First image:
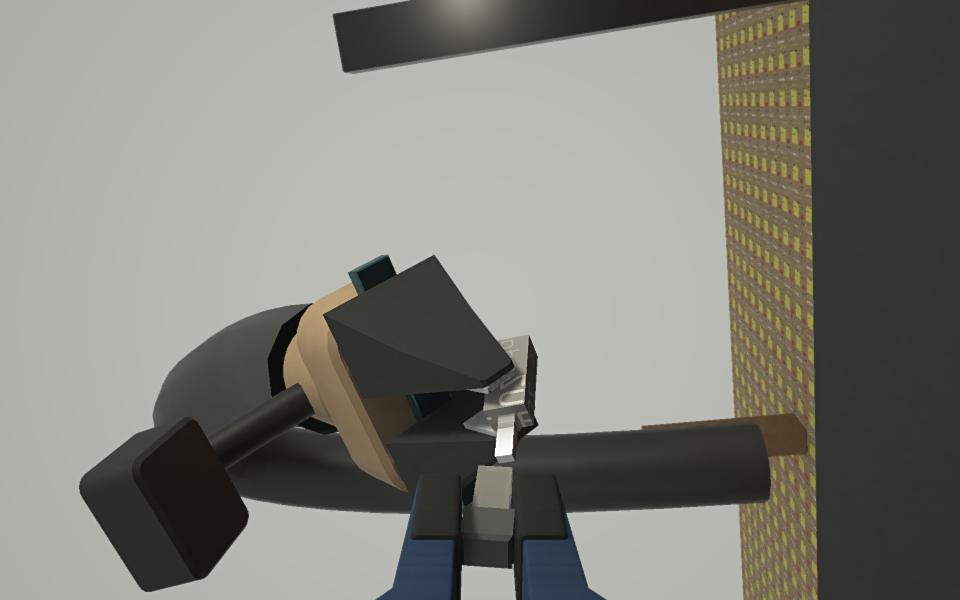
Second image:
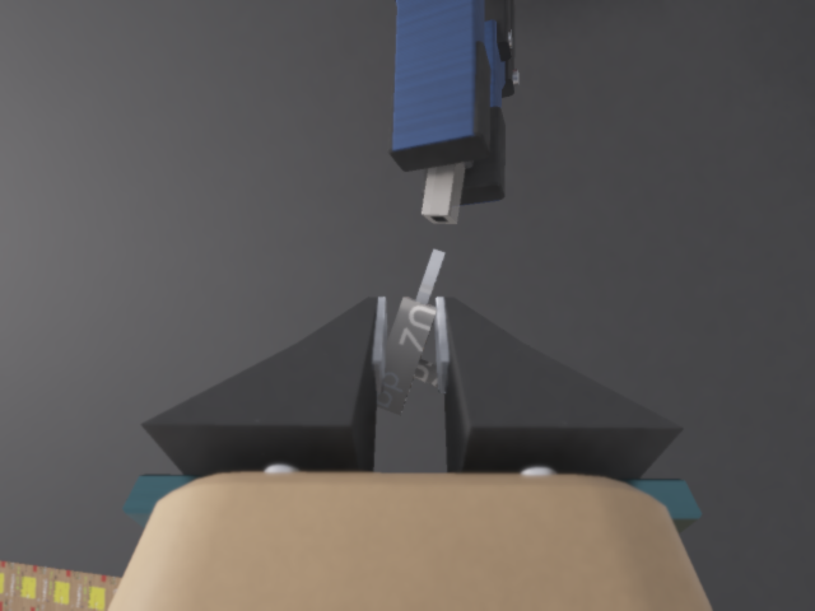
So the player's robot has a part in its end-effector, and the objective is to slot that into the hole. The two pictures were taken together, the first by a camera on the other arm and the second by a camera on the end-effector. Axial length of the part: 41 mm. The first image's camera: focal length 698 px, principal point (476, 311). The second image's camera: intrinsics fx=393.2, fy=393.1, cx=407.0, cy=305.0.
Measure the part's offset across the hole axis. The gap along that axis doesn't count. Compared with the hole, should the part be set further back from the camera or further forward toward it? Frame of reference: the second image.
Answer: Further forward
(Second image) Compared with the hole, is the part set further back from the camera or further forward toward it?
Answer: Further back
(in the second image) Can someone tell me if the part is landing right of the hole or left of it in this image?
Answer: It's landing right of it.
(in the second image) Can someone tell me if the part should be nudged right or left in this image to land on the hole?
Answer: It should be nudged left.
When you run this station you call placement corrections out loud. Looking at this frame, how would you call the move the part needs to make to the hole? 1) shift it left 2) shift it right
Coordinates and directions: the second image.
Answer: 1
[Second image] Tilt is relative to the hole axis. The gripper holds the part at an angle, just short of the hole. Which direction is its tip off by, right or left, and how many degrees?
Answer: Right, 11.0 degrees
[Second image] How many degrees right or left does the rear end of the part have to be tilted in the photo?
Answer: 11.0° right.
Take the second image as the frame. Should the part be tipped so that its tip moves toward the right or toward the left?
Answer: Its tip should move toward the left.
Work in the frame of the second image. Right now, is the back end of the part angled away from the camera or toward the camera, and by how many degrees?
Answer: Away from the camera, 3.7 degrees
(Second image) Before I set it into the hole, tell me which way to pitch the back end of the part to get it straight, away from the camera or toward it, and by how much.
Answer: Toward the camera by 3.7°
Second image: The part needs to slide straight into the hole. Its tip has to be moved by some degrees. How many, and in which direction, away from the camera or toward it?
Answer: 3.7 degrees, away from the camera.
